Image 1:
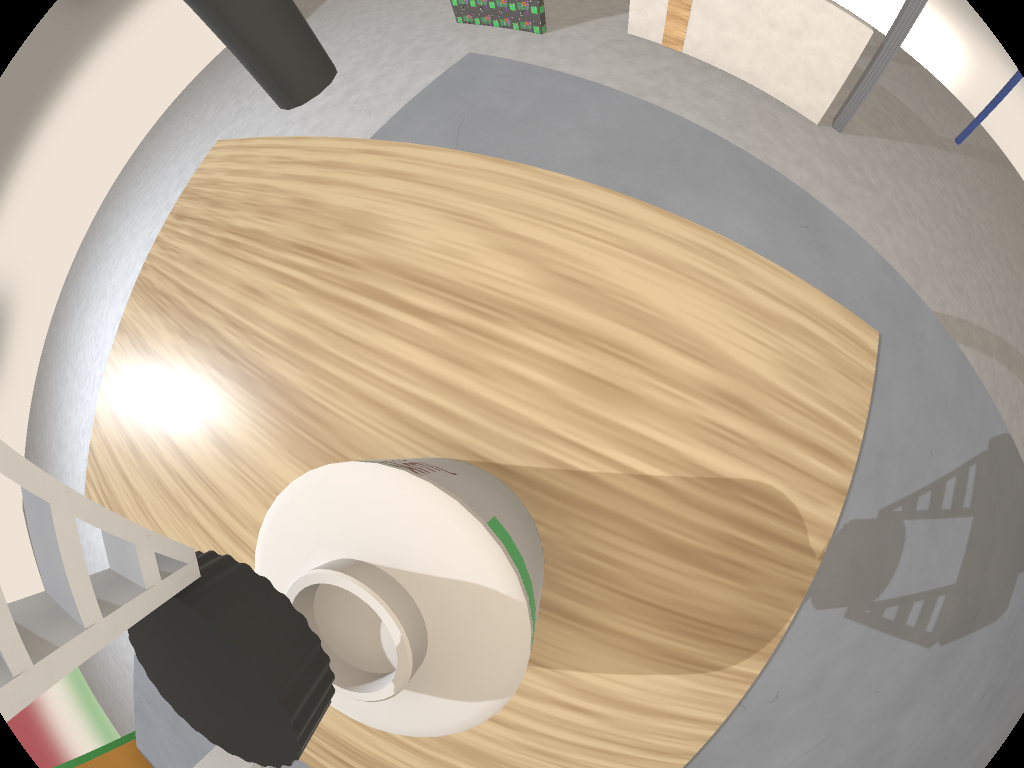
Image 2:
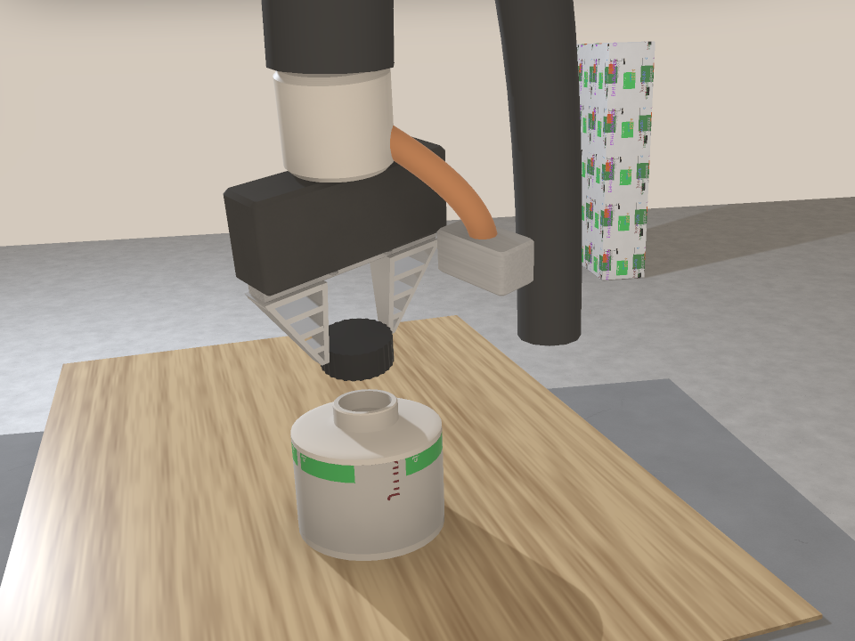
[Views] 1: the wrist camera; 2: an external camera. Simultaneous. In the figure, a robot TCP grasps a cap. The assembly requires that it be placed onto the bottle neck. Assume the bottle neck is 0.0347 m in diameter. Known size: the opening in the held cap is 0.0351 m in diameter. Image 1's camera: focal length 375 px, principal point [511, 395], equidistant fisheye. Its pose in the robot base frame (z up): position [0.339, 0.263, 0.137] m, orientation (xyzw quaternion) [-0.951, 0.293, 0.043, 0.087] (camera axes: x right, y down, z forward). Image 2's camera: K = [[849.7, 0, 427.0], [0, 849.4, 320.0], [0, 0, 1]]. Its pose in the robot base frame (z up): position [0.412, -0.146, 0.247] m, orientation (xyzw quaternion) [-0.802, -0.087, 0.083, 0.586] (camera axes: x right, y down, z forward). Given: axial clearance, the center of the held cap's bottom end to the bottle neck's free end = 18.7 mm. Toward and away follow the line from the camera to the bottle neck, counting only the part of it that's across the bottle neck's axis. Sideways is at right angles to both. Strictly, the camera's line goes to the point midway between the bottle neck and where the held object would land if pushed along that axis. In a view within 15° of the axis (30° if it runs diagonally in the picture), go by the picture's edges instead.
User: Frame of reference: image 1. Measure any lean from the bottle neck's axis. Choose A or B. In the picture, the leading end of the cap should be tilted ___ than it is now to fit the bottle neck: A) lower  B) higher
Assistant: A

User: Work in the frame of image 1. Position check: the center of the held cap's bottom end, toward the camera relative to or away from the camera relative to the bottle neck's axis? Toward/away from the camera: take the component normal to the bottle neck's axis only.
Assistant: away

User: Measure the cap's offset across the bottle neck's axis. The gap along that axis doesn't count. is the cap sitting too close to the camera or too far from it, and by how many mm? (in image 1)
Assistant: too far from the camera, 5 mm

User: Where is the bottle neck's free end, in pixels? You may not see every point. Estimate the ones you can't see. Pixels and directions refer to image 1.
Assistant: [339, 641]

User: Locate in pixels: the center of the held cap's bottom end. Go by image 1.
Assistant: [245, 643]

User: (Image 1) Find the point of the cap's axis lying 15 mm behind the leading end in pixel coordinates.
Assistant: [200, 684]

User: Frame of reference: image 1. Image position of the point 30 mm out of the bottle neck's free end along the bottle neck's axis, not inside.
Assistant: [250, 707]

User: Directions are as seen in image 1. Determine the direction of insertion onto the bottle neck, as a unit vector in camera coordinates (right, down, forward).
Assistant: [0.13, 0.14, 0.98]

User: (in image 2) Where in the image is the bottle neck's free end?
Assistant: [365, 401]

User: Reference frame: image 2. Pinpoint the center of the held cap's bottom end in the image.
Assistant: [357, 361]

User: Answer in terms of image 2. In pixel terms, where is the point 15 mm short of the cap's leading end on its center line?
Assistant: [355, 337]

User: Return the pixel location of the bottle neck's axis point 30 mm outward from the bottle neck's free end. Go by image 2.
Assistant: [362, 347]

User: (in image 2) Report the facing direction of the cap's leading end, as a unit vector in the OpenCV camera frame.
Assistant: [0.03, 0.88, 0.48]

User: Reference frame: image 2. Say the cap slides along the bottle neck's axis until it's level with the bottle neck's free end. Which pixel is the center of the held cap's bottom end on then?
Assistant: [359, 393]

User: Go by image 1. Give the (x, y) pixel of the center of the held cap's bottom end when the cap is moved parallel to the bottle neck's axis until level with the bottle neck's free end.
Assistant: [299, 613]
